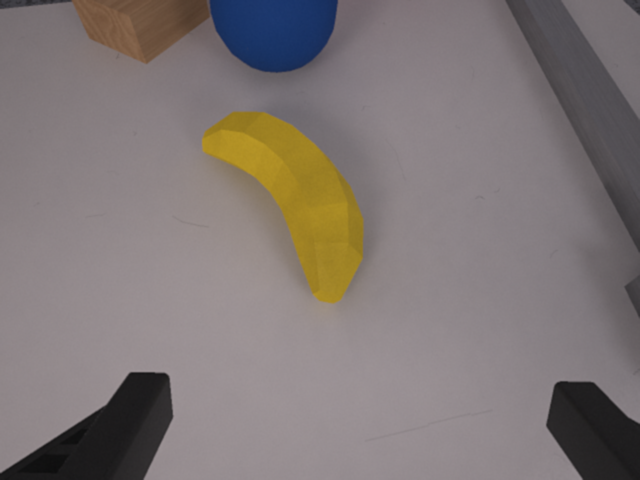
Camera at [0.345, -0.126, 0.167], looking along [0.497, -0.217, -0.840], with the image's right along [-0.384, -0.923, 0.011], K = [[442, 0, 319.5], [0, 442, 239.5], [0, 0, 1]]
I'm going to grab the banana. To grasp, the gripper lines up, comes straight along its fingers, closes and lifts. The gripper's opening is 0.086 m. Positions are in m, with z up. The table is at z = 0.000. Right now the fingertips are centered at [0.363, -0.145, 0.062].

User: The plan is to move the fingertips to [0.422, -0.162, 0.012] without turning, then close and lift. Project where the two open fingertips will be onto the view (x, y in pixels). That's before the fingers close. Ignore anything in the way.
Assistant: [219, 269] and [434, 274]

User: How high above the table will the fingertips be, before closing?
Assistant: 0.012 m

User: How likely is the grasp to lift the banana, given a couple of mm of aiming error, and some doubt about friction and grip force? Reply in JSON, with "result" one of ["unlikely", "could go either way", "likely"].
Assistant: {"result": "unlikely"}

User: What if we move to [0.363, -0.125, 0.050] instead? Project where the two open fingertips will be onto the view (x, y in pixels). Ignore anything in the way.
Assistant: [107, 439] and [462, 447]

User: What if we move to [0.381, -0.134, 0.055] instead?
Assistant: [122, 352] and [456, 360]
